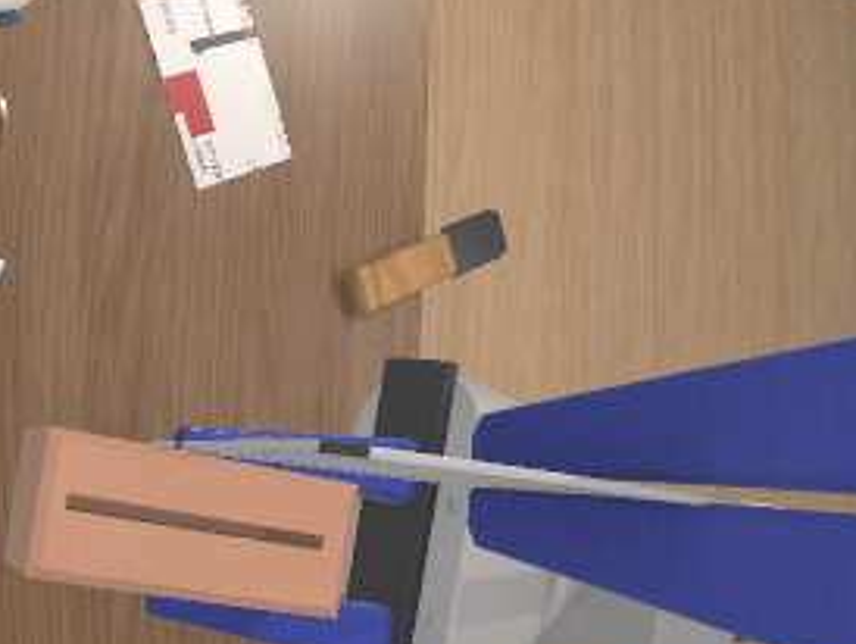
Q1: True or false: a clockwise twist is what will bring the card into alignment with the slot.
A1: True
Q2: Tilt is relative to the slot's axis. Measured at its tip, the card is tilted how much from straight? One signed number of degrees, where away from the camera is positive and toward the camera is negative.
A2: +7.6°
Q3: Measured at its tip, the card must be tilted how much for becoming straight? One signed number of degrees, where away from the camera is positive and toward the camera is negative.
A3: -7.6°
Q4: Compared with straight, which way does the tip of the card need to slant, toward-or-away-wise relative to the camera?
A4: Toward the camera
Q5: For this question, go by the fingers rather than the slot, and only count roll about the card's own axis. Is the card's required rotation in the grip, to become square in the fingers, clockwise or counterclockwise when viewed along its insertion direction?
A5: Counterclockwise
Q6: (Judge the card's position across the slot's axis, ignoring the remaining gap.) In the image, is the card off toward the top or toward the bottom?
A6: Top
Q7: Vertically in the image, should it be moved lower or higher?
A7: Lower
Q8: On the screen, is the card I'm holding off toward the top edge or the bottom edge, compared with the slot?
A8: top
